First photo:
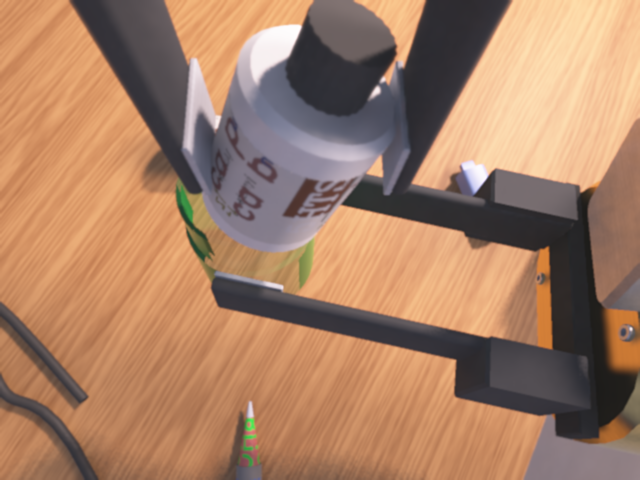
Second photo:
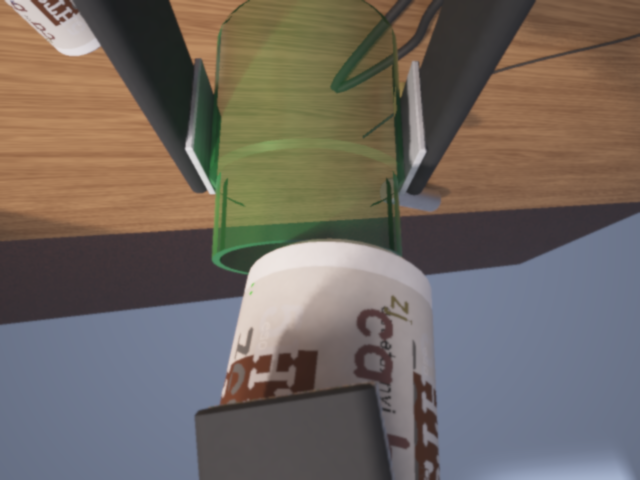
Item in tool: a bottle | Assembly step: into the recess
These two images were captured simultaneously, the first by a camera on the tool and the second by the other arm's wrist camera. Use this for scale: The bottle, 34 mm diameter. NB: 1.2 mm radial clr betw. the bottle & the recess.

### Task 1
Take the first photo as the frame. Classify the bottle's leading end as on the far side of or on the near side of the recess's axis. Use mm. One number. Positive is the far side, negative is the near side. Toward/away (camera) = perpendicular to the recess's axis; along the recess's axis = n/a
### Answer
-9

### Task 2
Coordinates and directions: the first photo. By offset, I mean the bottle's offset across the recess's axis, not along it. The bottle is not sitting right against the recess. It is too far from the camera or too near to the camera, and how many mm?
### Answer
Too near to the camera, by 9 mm.
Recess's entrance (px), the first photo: x=244, y=186
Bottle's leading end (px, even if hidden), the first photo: x=264, y=198
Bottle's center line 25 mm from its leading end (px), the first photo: x=295, y=141
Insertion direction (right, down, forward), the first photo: [-0.03, 0.44, 0.90]
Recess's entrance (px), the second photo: x=307, y=263
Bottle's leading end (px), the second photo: x=339, y=283
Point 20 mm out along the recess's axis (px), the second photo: x=307, y=361
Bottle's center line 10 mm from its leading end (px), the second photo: x=334, y=333
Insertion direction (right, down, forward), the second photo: [-0.01, -0.97, 0.25]
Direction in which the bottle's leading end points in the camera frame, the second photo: [0.10, -0.82, 0.56]
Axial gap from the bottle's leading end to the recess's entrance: 6 mm
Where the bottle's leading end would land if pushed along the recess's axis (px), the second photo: x=338, y=254
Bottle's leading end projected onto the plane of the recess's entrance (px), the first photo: x=265, y=209

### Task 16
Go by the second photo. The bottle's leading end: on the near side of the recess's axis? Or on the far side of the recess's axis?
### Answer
Near side

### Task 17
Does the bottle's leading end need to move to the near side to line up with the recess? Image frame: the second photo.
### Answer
No
